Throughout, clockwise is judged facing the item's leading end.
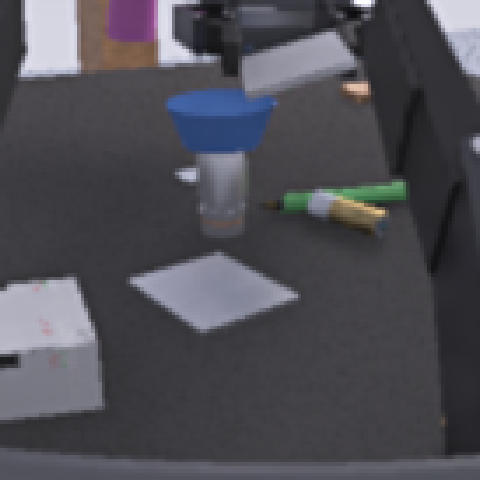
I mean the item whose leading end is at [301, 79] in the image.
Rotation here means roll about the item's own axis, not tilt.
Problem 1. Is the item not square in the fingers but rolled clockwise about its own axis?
No
